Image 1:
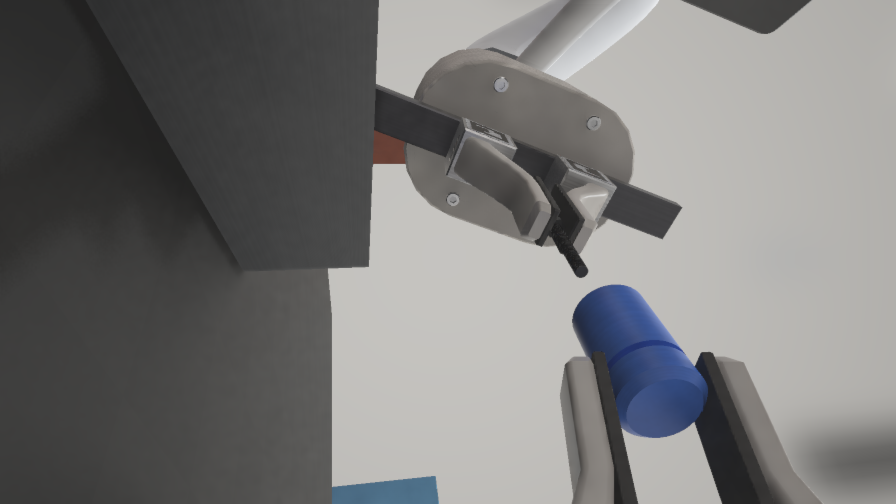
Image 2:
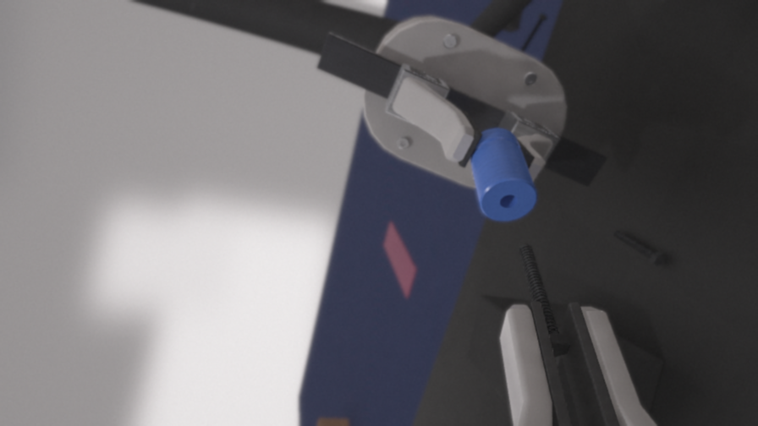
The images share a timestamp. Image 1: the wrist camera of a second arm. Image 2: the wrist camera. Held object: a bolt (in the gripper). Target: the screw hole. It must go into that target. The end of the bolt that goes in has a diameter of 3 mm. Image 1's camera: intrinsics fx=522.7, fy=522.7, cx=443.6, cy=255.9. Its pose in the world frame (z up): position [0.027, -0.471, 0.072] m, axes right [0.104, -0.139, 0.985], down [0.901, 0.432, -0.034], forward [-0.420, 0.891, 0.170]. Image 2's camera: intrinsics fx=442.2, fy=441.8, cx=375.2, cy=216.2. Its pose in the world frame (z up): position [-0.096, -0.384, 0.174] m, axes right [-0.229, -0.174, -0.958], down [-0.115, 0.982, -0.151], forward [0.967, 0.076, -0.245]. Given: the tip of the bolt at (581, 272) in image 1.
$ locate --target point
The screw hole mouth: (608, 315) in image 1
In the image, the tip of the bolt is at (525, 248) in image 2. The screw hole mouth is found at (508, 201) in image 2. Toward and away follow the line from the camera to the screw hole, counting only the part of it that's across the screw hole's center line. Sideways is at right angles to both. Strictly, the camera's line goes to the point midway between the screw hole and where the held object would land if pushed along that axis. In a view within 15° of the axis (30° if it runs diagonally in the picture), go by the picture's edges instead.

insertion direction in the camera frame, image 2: [0.04, -0.67, 0.74]

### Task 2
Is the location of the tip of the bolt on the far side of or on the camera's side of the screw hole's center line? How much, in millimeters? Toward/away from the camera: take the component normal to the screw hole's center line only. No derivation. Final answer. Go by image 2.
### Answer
0.0 mm
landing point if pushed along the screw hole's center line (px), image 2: (510, 200)
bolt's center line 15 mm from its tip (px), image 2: (542, 305)

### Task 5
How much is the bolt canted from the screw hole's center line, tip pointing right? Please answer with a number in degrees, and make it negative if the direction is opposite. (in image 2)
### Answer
0
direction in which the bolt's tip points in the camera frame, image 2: [0.04, -0.67, 0.74]
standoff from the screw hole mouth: 15.8 mm

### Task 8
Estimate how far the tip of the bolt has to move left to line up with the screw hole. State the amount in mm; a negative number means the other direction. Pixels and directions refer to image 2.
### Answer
+0.6

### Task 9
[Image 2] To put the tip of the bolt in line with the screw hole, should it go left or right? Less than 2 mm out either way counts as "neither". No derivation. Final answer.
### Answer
neither
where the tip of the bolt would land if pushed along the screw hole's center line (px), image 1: (606, 313)
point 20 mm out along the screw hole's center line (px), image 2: (526, 263)
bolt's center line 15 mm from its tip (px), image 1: (563, 241)
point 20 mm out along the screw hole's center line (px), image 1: (577, 264)
